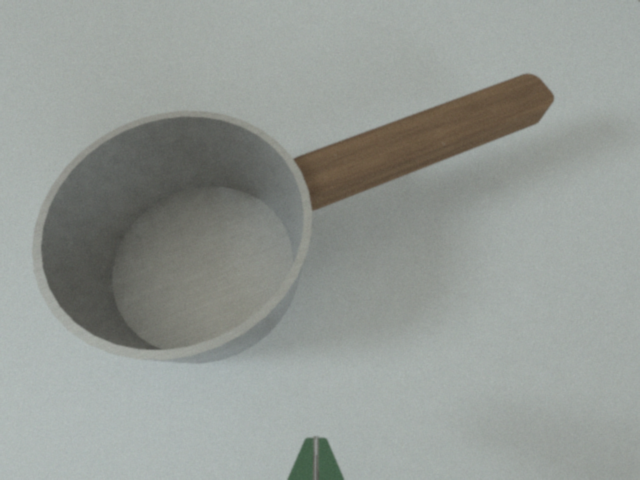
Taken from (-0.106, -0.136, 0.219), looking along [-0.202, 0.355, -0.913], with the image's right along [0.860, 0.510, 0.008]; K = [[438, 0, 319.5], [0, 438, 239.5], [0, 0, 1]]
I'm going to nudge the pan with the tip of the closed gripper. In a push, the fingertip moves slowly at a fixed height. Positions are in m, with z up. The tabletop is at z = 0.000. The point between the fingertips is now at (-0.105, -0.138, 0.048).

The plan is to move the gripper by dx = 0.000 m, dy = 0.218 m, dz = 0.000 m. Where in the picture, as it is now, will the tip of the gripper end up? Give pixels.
(527, 53)

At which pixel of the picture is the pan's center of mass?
(216, 241)

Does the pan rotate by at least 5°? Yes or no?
Yes
